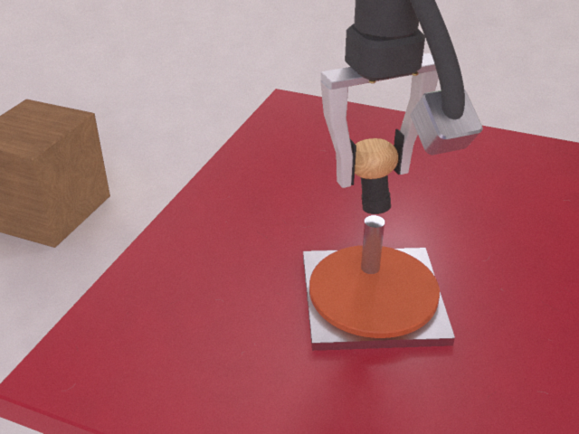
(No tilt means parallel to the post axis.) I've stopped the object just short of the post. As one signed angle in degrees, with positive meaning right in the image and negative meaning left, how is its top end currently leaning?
-8.9°
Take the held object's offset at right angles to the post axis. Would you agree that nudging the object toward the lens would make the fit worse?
No
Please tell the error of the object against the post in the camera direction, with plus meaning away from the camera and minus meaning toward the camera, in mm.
+2 mm
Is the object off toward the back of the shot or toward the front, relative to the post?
Toward the back
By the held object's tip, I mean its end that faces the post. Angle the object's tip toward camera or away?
away
